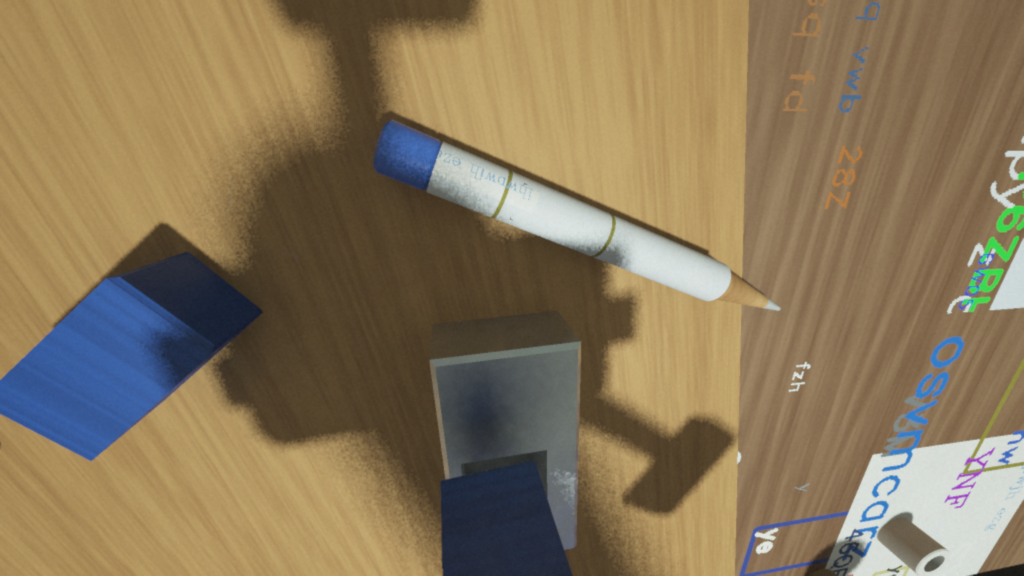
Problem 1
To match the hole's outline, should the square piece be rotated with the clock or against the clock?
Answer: with
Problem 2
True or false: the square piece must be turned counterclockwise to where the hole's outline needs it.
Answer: False
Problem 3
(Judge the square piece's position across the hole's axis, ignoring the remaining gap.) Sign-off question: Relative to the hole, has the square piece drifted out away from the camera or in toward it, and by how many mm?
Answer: In toward the camera, 10.7 mm
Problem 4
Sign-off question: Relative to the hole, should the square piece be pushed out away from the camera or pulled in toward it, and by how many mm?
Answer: Out away from the camera, 10.7 mm
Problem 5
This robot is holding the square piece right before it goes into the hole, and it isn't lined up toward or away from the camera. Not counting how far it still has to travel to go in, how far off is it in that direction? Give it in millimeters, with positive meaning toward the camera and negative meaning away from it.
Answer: +10.7 mm
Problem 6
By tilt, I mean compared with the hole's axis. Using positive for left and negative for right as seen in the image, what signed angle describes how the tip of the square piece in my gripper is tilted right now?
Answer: 2°
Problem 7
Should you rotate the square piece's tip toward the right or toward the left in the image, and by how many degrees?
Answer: Toward the right, 2°
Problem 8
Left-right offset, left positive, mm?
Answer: 4.8 mm
